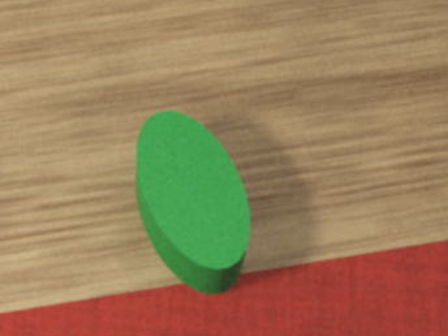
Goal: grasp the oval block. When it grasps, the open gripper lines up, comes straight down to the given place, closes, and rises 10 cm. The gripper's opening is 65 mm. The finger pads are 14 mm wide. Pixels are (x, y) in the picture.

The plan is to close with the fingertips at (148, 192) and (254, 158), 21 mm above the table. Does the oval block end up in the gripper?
No.
